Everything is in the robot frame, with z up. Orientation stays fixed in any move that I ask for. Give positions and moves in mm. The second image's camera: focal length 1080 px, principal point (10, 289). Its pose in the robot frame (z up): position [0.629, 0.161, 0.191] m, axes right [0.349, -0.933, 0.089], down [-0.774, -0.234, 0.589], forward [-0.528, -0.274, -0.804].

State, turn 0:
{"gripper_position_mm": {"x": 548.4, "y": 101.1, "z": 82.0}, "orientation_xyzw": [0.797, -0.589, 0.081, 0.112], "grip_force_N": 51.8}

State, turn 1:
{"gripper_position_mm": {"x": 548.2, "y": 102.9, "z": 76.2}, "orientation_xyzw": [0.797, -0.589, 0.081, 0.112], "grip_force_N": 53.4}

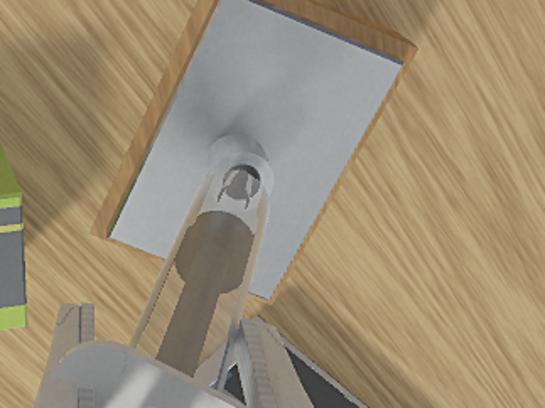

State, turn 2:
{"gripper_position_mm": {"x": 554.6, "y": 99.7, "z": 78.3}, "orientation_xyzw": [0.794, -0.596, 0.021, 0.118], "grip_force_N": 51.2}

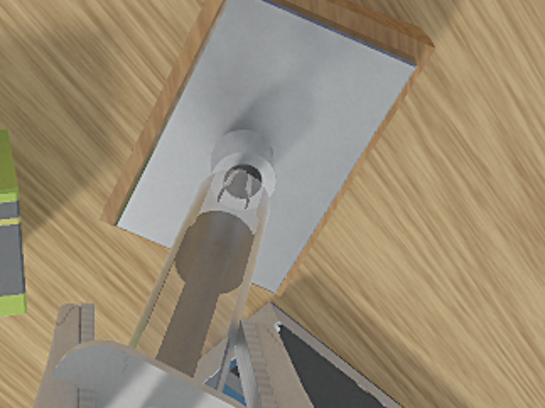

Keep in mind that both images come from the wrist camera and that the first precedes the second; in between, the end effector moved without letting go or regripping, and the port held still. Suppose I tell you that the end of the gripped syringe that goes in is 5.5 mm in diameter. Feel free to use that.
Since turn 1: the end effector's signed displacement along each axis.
{"x": 6.4, "y": -3.2, "z": 2.1}
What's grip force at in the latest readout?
51.2 N
